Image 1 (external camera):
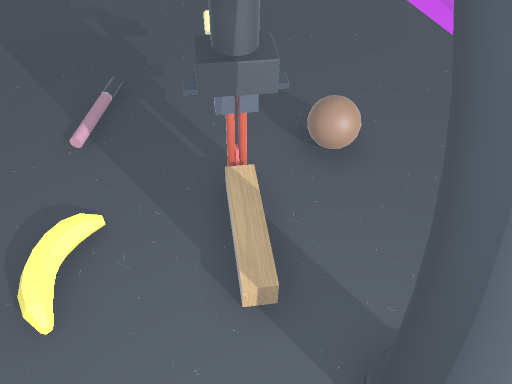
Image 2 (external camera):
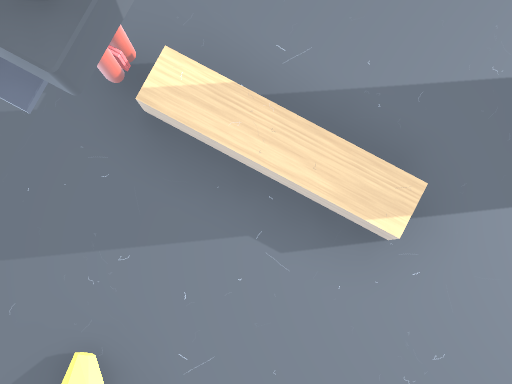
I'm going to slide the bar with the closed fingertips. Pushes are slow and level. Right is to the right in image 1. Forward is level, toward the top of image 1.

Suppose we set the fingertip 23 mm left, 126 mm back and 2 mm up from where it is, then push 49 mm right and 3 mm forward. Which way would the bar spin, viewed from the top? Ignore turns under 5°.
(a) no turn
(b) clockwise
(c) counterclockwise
c
